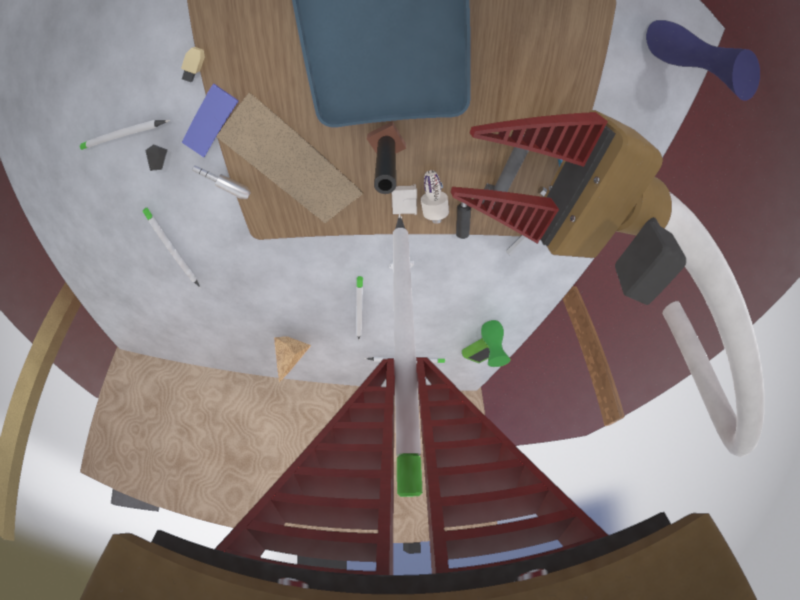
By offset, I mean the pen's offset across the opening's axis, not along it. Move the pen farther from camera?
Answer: No
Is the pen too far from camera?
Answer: Yes
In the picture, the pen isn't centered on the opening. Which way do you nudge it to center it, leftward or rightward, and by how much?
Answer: Leftward, 9 mm
